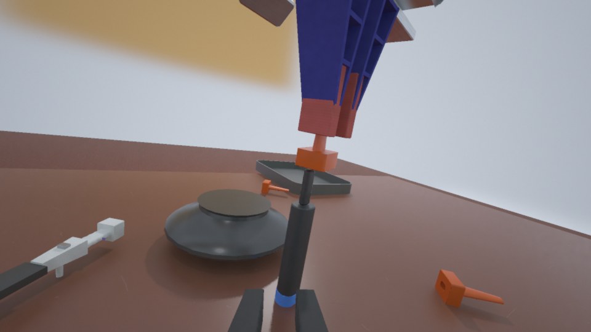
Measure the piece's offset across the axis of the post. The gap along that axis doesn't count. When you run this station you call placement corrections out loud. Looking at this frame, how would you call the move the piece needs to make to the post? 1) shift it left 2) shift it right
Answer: 1
